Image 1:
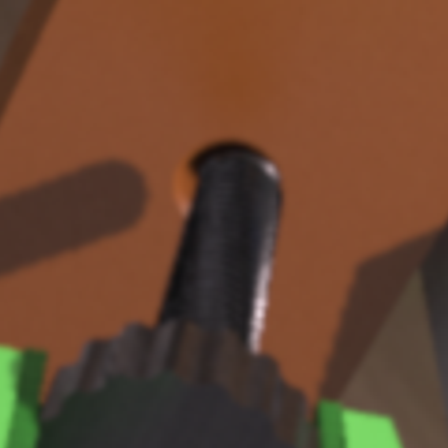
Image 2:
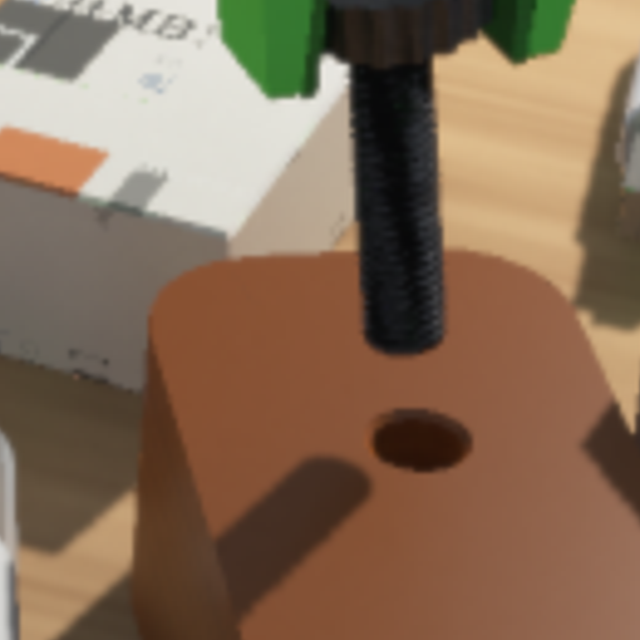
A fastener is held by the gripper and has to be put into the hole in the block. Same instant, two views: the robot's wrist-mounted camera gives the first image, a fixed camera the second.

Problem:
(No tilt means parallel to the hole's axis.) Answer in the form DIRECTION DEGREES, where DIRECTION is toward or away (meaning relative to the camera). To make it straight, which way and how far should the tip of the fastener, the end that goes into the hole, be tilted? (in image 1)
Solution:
toward 3
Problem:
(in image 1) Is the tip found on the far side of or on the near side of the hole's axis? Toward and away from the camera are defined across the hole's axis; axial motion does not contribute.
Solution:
Near side
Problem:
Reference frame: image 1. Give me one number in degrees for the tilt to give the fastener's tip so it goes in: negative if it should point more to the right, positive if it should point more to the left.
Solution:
+7°
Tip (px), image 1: x=239, y=191
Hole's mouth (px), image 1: x=227, y=186
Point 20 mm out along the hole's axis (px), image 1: x=226, y=316
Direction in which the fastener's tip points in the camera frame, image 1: [0.12, -0.29, 0.95]
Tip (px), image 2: x=404, y=334
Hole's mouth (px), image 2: x=418, y=439
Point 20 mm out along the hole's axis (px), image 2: x=437, y=256
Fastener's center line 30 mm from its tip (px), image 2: x=390, y=57
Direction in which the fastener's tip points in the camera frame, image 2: [0.04, 0.89, 0.46]
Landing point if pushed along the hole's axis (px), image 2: x=396, y=410
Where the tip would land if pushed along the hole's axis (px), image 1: x=239, y=141
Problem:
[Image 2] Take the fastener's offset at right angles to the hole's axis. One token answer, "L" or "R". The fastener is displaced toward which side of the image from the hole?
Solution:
L
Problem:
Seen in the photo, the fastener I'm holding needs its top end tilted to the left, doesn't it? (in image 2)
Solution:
No
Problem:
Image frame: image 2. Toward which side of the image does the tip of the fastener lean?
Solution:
Right
